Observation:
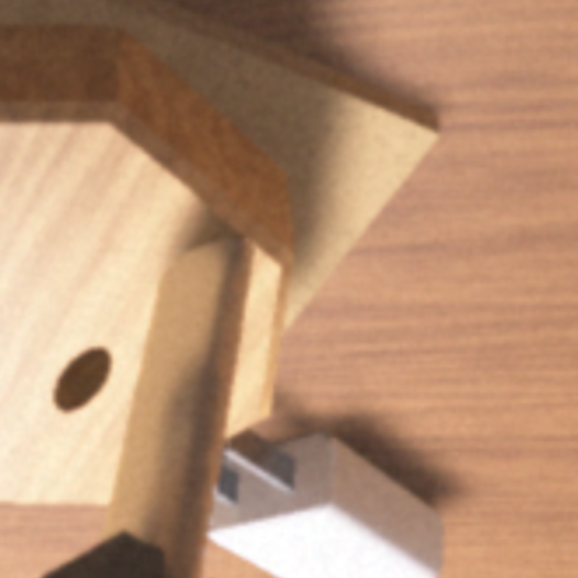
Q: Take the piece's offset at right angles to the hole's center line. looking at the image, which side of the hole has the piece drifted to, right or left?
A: right
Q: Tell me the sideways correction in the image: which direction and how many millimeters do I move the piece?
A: Left, 14.1 mm
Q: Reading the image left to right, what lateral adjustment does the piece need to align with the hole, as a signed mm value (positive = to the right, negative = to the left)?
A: -14.1 mm
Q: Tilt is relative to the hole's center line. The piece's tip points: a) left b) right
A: b
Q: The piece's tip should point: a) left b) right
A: a
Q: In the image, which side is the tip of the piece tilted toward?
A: Right
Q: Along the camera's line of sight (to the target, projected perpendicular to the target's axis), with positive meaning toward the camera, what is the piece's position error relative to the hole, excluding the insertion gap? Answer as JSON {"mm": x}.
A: {"mm": 21.2}
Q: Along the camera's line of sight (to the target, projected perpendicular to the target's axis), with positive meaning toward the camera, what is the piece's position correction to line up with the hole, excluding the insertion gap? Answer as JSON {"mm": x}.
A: {"mm": -21.2}
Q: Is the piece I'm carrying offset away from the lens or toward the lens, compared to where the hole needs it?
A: It's offset toward the lens.
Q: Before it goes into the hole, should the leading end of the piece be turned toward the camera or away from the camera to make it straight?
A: away
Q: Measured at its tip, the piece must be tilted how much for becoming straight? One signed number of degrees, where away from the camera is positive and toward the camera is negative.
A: +3°
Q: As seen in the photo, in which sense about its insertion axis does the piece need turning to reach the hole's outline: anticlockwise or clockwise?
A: anticlockwise
